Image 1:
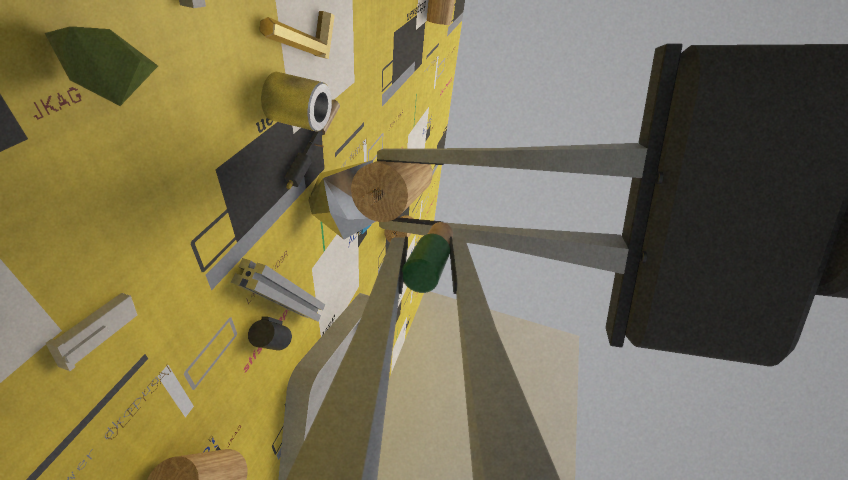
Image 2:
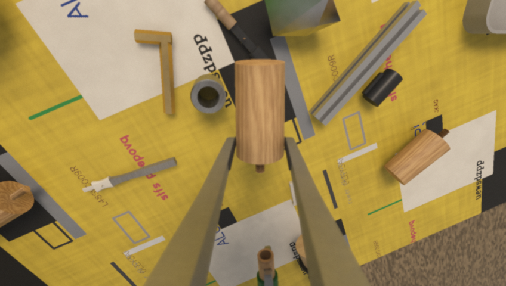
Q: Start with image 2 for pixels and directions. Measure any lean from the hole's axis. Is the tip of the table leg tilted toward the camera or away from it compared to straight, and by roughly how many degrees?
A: Away from the camera, 2°
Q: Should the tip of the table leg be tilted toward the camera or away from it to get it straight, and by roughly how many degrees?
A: Toward the camera, 2°
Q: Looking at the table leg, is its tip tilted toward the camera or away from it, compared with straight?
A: away
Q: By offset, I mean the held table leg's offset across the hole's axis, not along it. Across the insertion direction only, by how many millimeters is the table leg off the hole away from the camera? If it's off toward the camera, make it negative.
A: +40.2 mm
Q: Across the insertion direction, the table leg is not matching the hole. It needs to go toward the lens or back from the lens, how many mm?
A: Toward the lens, 40.2 mm.
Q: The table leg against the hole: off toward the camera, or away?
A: away
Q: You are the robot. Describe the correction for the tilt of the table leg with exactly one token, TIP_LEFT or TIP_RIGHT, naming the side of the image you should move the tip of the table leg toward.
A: TIP_RIGHT
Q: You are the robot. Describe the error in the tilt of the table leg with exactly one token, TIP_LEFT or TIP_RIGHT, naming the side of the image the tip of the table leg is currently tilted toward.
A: TIP_LEFT
